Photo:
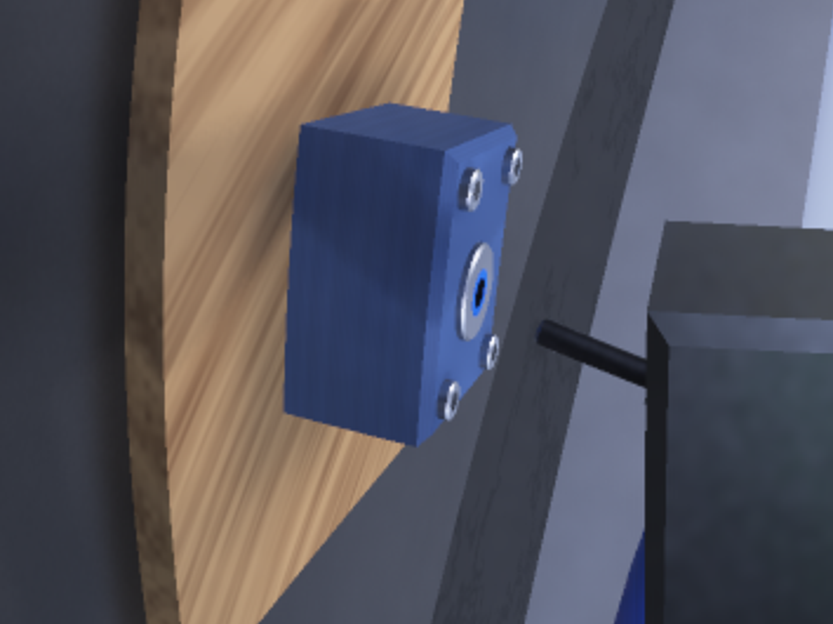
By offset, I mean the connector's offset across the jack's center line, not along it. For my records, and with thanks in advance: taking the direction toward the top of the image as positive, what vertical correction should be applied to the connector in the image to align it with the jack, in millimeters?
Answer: +3.5 mm

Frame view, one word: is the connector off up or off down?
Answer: down

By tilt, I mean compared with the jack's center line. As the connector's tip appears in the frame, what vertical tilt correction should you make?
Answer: Tip tilted down

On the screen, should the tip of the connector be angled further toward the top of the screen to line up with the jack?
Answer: No

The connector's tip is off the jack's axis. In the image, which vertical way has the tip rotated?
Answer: Up

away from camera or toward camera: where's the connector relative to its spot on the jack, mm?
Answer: away from camera, 2.2 mm

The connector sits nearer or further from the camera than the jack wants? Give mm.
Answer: Further, 2.2 mm.

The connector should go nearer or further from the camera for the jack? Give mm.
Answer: Nearer, 2.2 mm.
